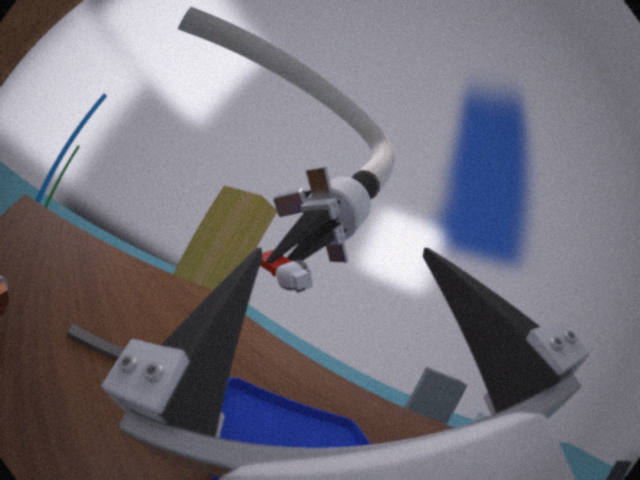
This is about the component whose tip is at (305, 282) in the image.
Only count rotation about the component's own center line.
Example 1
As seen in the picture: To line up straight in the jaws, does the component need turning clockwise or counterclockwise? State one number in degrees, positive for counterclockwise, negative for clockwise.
10

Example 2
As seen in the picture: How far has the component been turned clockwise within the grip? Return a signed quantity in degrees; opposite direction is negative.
10
